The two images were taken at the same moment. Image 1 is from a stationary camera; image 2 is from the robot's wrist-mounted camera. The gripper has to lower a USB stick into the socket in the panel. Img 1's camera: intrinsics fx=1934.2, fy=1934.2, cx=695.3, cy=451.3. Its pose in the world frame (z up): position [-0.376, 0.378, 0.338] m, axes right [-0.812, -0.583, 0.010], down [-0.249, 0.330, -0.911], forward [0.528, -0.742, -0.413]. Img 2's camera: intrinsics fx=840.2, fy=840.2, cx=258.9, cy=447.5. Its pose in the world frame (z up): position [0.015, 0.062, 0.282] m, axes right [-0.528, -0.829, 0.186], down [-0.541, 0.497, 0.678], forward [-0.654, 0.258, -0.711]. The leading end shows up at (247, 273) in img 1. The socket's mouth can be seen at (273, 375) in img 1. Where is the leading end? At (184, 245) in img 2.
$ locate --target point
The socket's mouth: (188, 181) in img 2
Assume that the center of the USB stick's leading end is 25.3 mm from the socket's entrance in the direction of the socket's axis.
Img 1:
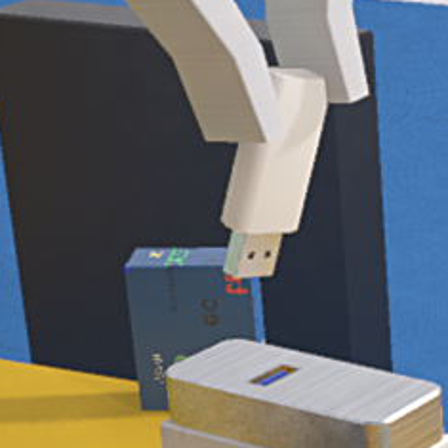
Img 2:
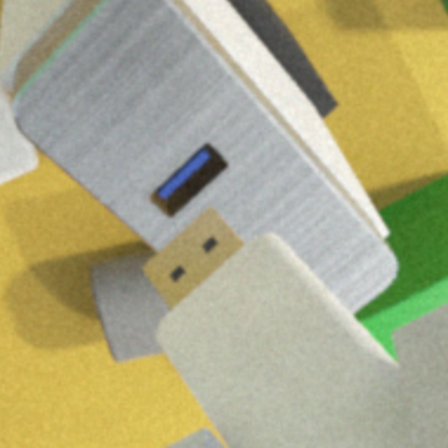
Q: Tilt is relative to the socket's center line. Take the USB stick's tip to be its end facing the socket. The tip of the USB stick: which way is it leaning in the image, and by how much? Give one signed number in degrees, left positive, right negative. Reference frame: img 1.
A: 17.1°
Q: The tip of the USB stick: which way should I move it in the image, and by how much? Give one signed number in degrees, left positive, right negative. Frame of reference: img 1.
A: -17.1°
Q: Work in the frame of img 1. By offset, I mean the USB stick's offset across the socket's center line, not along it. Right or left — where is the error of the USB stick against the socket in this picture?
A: Left
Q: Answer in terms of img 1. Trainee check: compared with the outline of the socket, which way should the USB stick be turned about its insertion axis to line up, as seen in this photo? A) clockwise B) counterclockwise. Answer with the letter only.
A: B
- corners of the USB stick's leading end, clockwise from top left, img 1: (222, 271), (259, 267), (272, 275), (235, 278)
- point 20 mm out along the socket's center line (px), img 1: (267, 297)
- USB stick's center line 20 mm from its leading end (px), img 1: (266, 194)
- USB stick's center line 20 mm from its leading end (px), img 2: (255, 336)
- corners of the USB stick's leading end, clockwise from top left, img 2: (139, 267), (210, 203), (228, 225), (159, 286)
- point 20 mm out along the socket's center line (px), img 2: (206, 247)
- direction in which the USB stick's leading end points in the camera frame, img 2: [-0.46, -0.66, 0.59]
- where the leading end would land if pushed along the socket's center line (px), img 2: (163, 160)
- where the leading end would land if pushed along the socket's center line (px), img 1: (256, 372)
